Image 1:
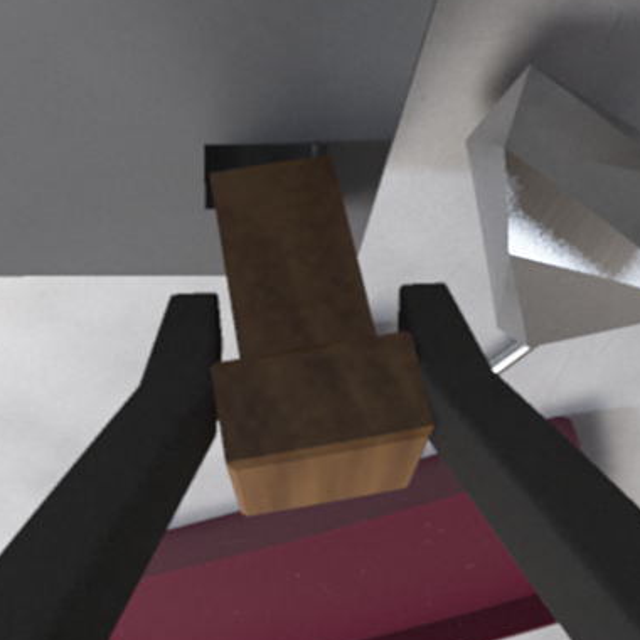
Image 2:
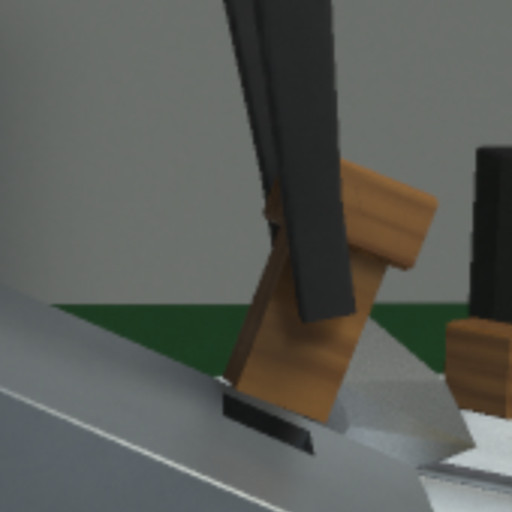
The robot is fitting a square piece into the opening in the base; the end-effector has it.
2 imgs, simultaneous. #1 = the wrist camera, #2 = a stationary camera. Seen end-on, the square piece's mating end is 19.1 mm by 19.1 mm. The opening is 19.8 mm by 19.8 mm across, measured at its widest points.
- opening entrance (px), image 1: (263, 179)
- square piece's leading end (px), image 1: (272, 198)
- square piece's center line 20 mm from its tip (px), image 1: (294, 304)
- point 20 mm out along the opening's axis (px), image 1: (265, 284)
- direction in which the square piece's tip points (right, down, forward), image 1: [-0.17, -0.89, 0.43]
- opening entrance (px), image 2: (267, 423)
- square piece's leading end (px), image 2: (272, 400)
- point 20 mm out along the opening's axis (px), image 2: (310, 334)
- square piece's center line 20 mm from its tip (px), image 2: (309, 306)
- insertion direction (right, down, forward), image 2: [-0.42, 0.88, 0.25]
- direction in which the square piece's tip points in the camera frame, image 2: [-0.36, 0.93, 0.12]
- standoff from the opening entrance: 4.5 mm
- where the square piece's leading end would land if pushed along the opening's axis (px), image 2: (263, 420)
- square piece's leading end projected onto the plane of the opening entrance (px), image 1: (272, 176)
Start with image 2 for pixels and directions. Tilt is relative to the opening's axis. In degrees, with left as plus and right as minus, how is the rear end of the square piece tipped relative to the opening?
+4°
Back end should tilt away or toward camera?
toward
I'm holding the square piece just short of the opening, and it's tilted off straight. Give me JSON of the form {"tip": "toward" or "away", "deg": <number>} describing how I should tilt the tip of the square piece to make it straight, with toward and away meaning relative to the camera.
{"tip": "away", "deg": 7}
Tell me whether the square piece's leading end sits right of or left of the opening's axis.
left
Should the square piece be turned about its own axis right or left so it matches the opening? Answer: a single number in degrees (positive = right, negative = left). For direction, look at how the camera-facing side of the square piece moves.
-5
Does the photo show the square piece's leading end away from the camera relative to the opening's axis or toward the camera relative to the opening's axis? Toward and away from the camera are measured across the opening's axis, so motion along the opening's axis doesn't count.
away
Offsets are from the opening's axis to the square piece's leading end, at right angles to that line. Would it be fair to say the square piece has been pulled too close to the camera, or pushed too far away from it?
pushed
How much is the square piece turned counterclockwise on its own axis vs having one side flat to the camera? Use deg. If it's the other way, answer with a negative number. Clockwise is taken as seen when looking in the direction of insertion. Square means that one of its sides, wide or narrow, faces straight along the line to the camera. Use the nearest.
12
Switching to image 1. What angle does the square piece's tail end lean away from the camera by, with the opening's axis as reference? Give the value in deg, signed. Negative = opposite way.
-3
